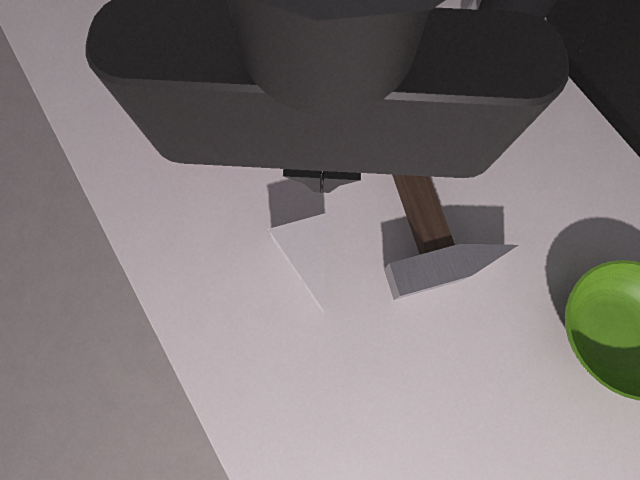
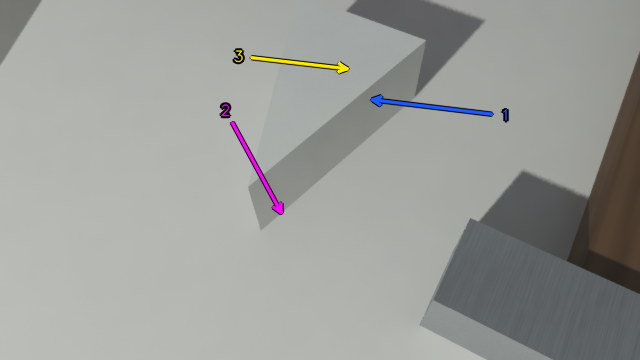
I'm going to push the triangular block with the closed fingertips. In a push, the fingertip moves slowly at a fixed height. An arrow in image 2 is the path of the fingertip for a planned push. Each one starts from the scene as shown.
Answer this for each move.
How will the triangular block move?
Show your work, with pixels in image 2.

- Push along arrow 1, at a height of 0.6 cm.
Center of mass: [327, 96]
Path: [491, 114] to [372, 99]
Looking along the push, its line passes 1.0 cm right of the center of mass.
Pushing on the right turns it counterclockwise.
Answer: It slides, and turns counterclockwise by about 20° (seen from above).

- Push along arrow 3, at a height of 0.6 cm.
Center of mass: [327, 96]
Path: [251, 57] to [347, 68]
Looking along the push, its line passes 2.6 cm left of the center of mass.
Pushing on the left turns it clockwise.
Answer: It slides, and turns clockwise by about 45° (seen from above).
